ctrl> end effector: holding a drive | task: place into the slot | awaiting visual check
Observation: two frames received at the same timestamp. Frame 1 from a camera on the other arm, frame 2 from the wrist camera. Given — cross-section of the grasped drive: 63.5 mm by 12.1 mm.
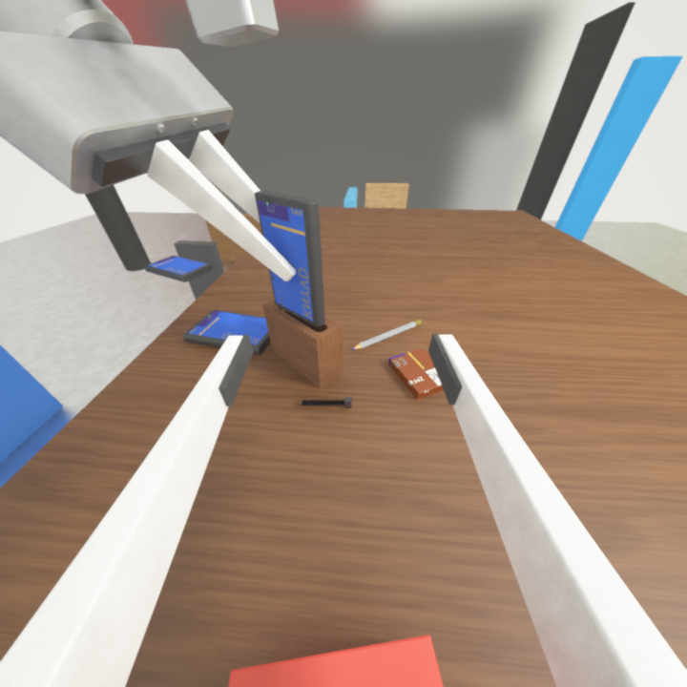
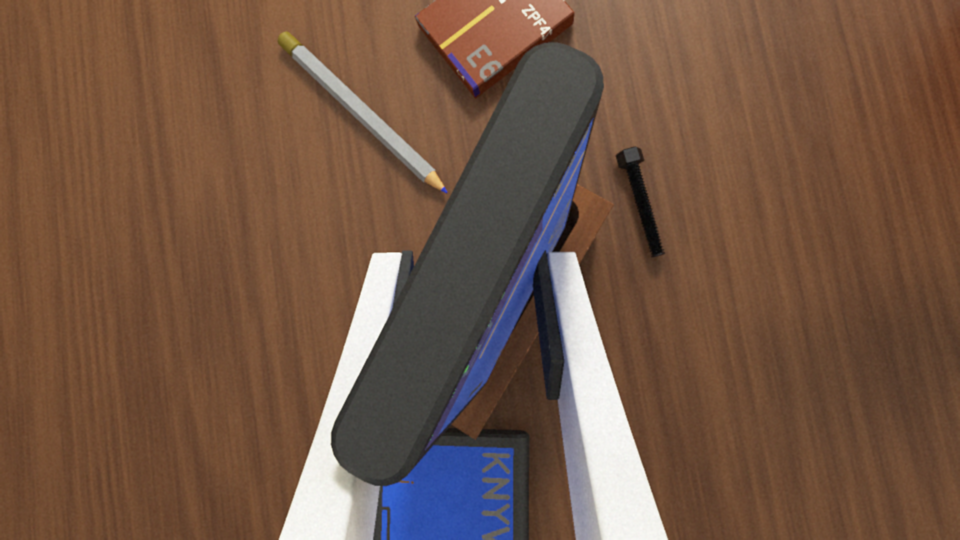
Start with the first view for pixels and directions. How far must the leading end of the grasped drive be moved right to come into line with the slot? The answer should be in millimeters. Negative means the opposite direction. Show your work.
Tip at [299, 313], slot at [301, 316]
Gap along the axis ≈ 2.3 mm
Pushed straight in, it lands at [299, 315]
Its miss has a component of 2.2 px left
Scale that way ≈ 1.06 px/mm
Offset = 2.2 / 1.06 = 2.1 mm
Final answer: 2.1

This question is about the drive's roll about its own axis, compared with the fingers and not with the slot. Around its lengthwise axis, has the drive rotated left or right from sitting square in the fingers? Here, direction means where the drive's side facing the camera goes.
left

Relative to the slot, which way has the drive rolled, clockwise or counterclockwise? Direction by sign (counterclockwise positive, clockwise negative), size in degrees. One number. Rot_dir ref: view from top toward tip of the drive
4

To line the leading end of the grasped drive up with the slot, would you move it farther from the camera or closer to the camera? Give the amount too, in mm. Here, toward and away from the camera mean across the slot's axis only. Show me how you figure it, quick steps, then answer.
Tip at [299, 313], slot at [301, 316]
Gap along the axis ≈ 2.3 mm
Pushed straight in, it lands at [299, 315]
Its miss has a component of 1.5 px farther from the camera
Scale that way ≈ 0.56 px/mm
Offset = 1.5 / 0.56 = 2.7 mm
Final answer: closer, 2.7 mm
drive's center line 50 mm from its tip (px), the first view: [292, 262]
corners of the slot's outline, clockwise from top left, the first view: [276, 306], [287, 301], [330, 327], [318, 333]
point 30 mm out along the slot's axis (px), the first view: [298, 287]
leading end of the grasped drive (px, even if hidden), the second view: [508, 295]
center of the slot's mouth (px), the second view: [513, 286]
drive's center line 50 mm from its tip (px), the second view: [495, 284]
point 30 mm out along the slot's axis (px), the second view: [507, 278]
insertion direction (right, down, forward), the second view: [0.11, 0.10, 0.99]
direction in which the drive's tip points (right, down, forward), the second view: [0.11, 0.09, 0.99]
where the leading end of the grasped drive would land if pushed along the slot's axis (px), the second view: [508, 295]
